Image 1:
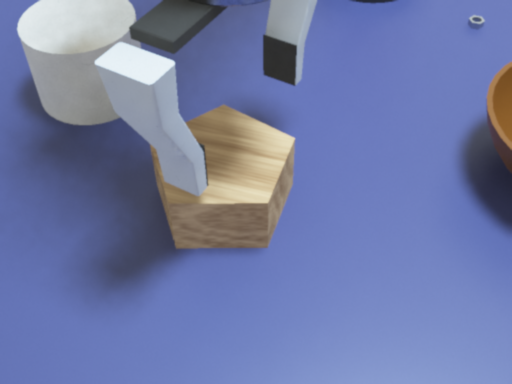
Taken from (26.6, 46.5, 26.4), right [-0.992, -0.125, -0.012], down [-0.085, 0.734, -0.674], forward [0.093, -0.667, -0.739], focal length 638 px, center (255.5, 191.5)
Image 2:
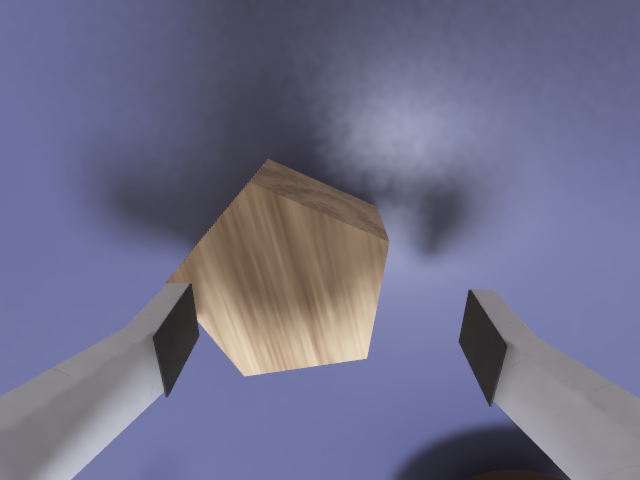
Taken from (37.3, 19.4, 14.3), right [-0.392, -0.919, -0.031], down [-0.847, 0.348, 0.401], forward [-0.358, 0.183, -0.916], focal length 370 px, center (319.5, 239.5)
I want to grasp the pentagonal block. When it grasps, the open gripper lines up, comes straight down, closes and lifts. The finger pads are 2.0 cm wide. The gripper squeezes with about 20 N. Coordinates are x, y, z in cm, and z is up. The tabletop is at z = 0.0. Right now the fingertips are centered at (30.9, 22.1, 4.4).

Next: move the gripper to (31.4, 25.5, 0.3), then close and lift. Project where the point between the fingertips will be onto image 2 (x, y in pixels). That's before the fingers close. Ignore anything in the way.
(252, 273)

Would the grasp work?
No.

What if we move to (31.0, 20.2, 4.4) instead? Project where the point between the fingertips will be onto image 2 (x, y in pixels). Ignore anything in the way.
(382, 290)

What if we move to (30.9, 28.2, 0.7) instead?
(201, 308)

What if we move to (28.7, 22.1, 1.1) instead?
(349, 308)

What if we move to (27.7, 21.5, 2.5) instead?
(374, 342)

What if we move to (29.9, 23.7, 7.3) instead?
(285, 424)

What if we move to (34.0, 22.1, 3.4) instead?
(290, 219)

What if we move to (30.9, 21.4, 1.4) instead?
(345, 263)
